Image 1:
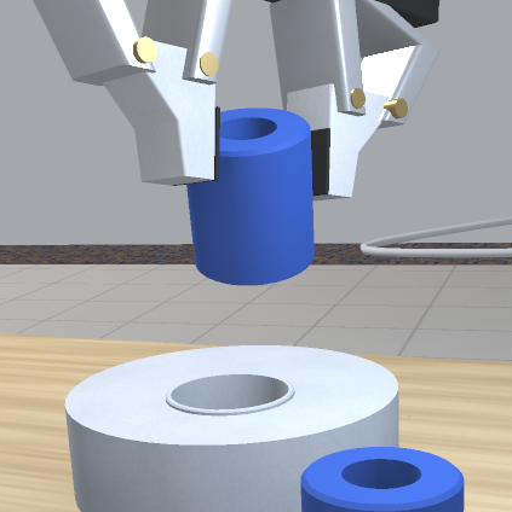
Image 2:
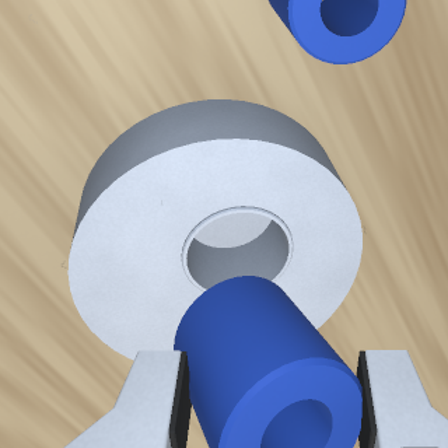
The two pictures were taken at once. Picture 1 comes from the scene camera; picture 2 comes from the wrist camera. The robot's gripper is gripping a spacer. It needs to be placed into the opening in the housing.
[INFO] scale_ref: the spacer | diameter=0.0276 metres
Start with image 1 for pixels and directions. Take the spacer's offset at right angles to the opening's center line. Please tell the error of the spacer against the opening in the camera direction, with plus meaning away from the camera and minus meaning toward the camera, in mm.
-1.2 mm

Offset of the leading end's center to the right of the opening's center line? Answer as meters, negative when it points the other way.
0.0075

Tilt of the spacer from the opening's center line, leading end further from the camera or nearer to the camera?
Further

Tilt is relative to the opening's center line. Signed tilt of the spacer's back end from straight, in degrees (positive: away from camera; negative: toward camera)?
-18°
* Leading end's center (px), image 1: (254, 256)
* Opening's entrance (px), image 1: (229, 390)
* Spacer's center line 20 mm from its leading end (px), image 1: (248, 174)
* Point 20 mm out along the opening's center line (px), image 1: (225, 310)
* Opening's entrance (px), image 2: (238, 255)
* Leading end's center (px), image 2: (236, 335)
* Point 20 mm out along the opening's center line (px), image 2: (250, 309)
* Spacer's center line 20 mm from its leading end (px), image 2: (272, 395)
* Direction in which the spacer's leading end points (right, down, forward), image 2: [-0.41, -0.19, 0.89]
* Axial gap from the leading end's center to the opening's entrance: 0.0324 m
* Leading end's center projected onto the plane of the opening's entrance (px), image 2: (220, 240)
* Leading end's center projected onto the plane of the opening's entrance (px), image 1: (261, 390)
